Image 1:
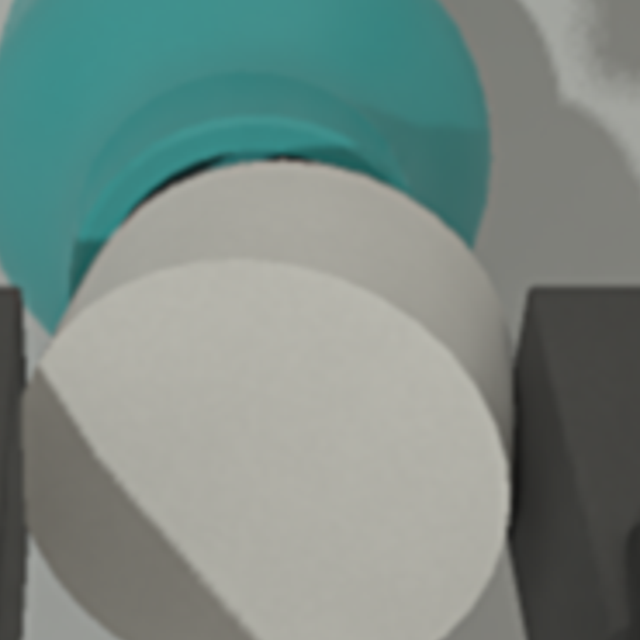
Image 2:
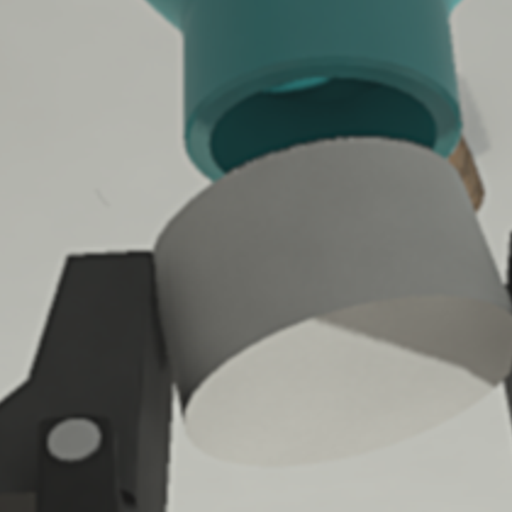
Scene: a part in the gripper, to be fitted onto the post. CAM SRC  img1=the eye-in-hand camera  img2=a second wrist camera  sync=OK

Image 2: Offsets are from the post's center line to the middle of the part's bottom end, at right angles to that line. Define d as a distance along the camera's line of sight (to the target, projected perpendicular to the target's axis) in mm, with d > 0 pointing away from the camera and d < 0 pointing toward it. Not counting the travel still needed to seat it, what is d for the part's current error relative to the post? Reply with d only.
-1.2
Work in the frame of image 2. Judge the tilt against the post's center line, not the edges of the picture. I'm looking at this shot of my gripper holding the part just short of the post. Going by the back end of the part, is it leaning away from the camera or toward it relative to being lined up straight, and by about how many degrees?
Toward the camera, 4.1°
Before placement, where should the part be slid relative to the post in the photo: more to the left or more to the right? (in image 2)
It should be slid more to the right.
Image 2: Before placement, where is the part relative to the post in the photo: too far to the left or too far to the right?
It's too far to the left.
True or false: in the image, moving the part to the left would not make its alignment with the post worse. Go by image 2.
False
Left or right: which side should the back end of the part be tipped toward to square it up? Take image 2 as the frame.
Left
